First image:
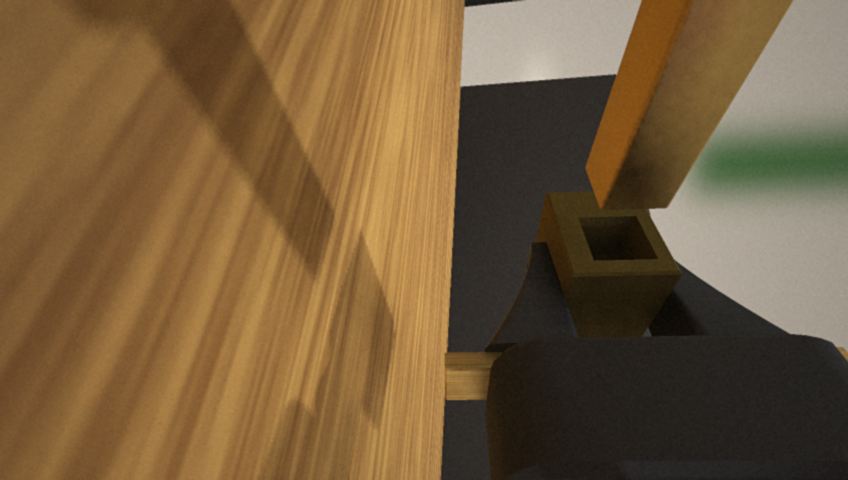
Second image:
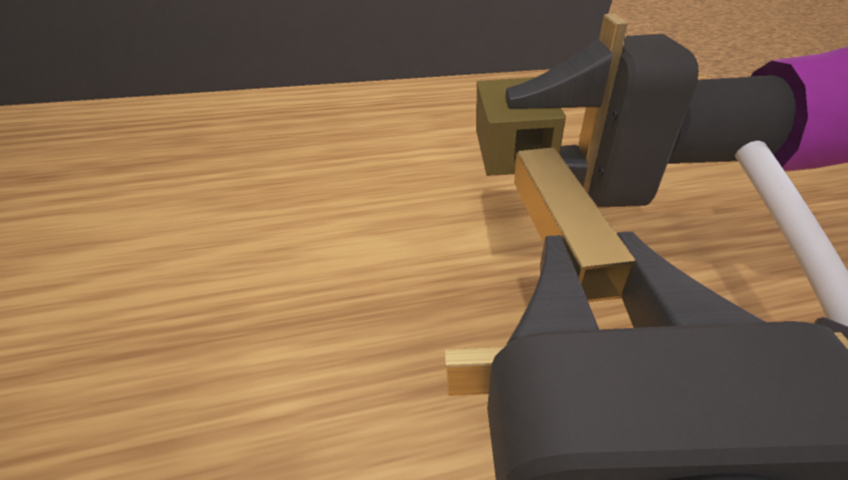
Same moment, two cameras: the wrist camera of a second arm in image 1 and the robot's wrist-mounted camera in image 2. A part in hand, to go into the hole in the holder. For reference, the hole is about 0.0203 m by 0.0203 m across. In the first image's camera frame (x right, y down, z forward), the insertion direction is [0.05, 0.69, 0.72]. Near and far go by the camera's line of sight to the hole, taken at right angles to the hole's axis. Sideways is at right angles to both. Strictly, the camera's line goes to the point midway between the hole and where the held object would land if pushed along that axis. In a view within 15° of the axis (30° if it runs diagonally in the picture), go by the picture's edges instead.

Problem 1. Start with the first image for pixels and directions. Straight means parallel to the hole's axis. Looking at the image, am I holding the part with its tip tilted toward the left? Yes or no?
Yes
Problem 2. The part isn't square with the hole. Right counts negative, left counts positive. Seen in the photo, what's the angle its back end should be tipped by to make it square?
3°
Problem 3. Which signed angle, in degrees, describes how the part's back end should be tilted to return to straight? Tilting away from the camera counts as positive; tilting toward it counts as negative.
+5°
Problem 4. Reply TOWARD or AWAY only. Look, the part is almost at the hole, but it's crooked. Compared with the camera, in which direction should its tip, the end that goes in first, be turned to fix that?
TOWARD
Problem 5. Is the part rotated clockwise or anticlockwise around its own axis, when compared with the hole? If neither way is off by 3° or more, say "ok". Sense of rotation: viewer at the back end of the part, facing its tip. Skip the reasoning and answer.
ok
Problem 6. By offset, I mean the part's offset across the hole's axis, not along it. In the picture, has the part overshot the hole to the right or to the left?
It has overshot to the left.
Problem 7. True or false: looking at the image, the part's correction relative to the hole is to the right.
True
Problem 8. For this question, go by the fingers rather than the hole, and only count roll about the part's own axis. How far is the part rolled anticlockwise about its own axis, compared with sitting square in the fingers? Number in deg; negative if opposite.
0
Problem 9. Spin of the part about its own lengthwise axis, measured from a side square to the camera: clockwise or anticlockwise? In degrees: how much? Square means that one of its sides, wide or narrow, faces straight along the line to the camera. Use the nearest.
32° anticlockwise
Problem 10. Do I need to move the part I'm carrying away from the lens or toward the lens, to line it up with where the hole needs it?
I need to move it toward the lens.
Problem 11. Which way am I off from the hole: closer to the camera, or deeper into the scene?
Deeper into the scene.
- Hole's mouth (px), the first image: (616, 237)
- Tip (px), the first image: (624, 185)
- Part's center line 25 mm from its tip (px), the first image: (656, 116)
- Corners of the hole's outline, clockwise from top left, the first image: (577, 217), (636, 215), (658, 259), (593, 260)
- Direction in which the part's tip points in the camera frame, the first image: [0.05, 0.62, 0.78]
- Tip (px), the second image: (534, 166)
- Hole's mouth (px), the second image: (533, 145)
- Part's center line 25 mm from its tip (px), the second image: (550, 193)
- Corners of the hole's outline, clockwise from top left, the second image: (516, 129), (554, 127), (549, 160), (513, 162)
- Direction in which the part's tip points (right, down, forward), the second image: [-0.09, -0.64, 0.76]
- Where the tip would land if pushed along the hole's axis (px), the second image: (526, 148)
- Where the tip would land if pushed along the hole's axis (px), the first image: (607, 230)
